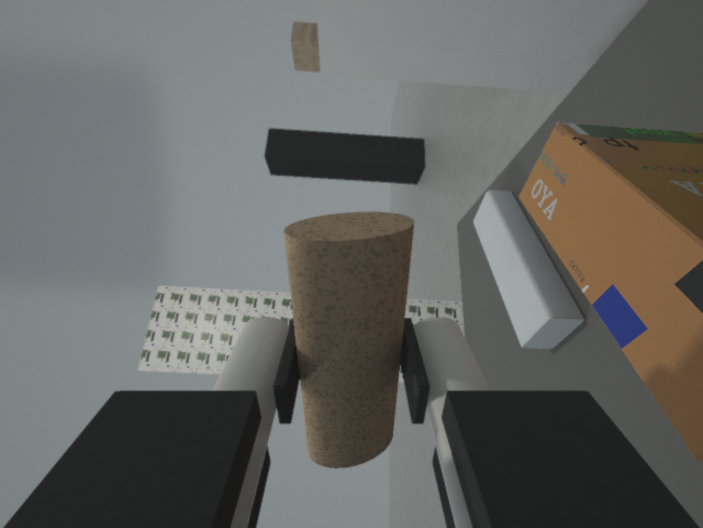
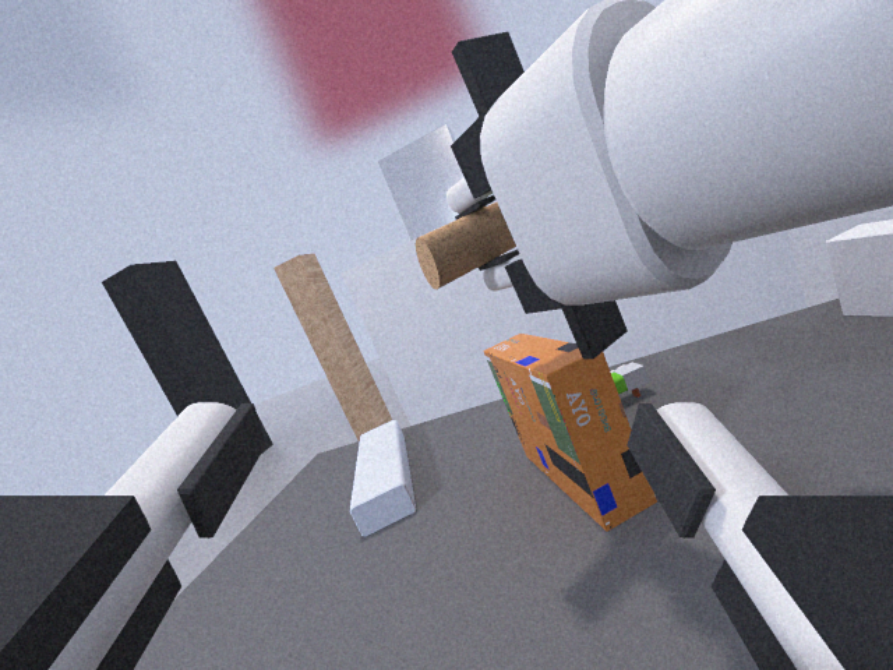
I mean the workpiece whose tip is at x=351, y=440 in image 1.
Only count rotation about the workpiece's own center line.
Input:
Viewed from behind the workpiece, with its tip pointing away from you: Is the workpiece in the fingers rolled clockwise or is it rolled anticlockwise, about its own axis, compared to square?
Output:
anticlockwise
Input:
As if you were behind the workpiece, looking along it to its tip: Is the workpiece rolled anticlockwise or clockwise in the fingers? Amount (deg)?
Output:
anticlockwise, 16.6°
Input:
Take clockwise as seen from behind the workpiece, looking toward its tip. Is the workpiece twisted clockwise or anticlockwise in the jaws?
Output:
anticlockwise
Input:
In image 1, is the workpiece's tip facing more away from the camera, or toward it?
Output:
away
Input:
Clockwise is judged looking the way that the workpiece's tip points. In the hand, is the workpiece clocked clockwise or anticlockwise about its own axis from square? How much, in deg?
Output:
anticlockwise, 16.6°
